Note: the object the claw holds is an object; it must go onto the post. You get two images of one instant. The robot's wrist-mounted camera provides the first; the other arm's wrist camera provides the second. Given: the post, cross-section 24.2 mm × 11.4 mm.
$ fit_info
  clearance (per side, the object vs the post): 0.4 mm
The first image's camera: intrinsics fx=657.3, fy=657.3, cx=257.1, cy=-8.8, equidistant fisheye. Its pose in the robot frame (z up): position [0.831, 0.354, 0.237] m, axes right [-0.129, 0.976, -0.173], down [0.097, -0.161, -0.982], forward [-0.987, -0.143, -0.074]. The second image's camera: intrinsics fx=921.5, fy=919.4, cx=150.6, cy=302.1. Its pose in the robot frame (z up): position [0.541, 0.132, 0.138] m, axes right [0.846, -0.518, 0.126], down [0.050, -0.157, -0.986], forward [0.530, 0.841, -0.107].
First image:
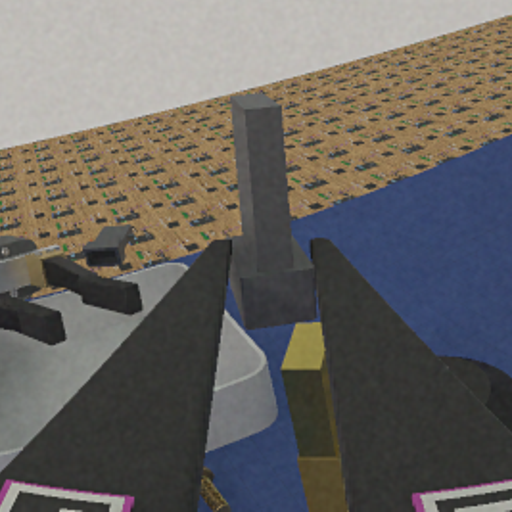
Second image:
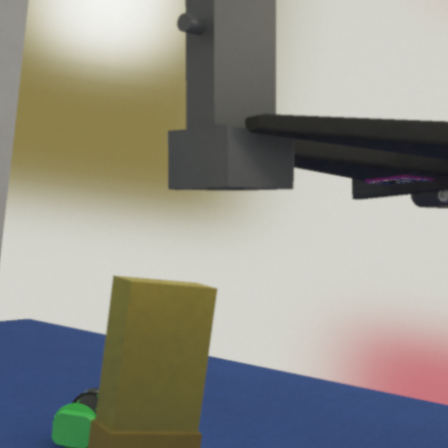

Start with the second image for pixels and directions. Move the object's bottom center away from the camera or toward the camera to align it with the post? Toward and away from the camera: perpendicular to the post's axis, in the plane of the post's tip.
Toward

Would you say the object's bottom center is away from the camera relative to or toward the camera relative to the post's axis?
Away

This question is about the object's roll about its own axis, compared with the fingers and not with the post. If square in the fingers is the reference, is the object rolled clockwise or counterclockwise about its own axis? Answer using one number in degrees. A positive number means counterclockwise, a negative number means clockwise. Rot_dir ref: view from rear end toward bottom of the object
11

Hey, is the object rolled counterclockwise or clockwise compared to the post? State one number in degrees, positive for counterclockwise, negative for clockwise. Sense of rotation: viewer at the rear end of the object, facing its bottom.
24

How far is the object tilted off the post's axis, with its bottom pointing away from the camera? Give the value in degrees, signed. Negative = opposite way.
0

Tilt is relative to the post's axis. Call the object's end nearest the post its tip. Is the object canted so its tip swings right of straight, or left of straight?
Right

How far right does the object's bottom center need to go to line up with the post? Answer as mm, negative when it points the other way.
-14

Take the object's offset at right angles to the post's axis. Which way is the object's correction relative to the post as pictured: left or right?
Left
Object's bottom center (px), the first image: (270,300)
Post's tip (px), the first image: (307,344)
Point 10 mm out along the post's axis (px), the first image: (302,318)
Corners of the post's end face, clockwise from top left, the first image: (295,323), (331,321), (320,368), (280,369)
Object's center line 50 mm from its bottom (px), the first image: (255,118)
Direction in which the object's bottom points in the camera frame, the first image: [0.08, 1.00, -0.03]
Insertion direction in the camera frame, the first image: [0.17, 0.98, 0.07]
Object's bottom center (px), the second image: (232,189)
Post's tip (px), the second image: (165,281)
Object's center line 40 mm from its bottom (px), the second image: (232,27)
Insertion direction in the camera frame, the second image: [-0.13, 0.99, 0.11]
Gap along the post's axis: 25 mm
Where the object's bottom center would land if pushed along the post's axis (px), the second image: (219,287)
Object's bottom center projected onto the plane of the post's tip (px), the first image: (285,372)

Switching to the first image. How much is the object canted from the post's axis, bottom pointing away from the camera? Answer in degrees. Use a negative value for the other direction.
-5

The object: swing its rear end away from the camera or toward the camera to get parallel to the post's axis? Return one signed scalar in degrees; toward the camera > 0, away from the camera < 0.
5

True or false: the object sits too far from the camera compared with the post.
False
